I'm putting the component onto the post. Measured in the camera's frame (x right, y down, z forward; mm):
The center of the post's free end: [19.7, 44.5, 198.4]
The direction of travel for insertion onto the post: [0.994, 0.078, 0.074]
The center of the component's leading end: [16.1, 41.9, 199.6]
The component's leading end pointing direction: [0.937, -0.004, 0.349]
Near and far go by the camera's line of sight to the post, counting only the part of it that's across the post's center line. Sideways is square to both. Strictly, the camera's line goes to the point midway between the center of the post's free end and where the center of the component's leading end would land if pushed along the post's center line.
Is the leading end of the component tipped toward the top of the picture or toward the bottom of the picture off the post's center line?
Up
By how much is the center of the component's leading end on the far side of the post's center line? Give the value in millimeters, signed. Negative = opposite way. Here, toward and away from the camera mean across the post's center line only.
+1
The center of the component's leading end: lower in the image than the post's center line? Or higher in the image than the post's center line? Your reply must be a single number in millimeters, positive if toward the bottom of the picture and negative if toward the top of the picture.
-3
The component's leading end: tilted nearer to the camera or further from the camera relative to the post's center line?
Further
